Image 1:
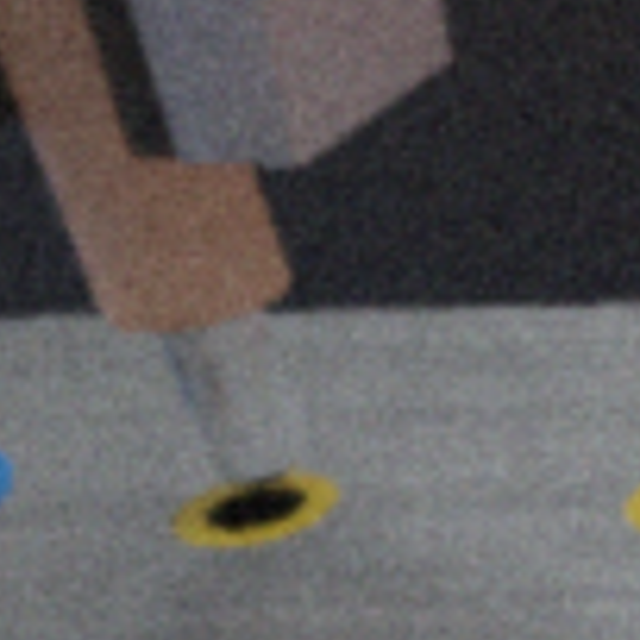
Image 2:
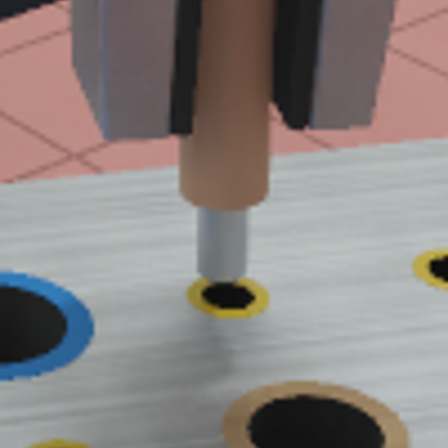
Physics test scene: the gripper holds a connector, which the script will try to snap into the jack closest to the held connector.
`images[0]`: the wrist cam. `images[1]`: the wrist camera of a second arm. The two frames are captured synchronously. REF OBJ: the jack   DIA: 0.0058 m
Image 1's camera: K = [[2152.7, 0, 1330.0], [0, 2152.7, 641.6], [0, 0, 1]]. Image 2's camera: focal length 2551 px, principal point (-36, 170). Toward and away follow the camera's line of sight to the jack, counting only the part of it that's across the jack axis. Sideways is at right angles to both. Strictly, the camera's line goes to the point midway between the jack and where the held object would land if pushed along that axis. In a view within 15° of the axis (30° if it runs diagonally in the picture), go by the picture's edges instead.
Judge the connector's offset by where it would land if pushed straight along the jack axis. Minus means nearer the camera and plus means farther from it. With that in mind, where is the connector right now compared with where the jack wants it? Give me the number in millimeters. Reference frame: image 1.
+1.9 mm
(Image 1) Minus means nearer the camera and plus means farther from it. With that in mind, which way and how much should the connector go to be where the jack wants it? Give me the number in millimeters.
-1.9 mm
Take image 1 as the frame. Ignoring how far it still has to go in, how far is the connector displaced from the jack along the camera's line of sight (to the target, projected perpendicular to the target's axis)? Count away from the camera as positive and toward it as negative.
+1.9 mm
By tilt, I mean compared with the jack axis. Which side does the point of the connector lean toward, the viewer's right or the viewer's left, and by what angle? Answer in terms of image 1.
The viewer's right, 2.4°
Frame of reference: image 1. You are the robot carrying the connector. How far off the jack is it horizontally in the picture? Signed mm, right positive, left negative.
+1.1 mm
